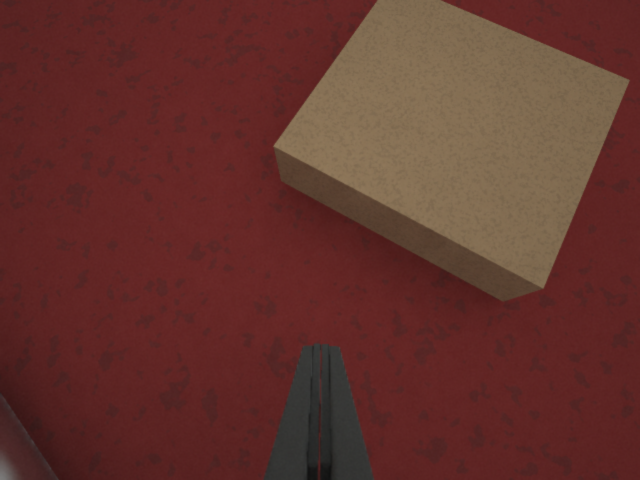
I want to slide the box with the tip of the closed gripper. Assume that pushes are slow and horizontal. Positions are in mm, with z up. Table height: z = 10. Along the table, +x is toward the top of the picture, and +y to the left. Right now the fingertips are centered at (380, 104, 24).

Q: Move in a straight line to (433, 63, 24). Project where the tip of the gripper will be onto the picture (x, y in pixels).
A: (467, 158)

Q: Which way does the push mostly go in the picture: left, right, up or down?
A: up

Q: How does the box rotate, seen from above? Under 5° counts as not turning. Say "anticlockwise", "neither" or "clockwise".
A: anticlockwise

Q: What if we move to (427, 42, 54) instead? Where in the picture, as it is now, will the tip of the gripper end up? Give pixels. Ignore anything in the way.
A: (627, 108)

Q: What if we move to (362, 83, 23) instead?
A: (412, 436)
